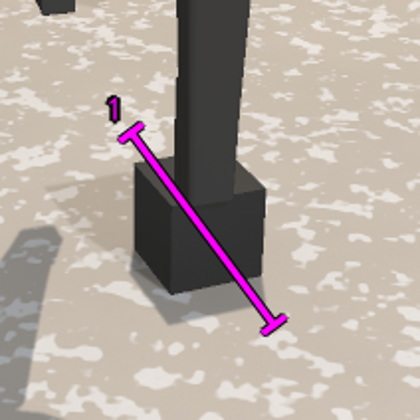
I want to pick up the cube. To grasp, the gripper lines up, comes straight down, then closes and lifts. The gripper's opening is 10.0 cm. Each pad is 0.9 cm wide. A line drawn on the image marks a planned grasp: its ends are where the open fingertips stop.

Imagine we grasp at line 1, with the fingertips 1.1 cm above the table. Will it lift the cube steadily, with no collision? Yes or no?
Yes
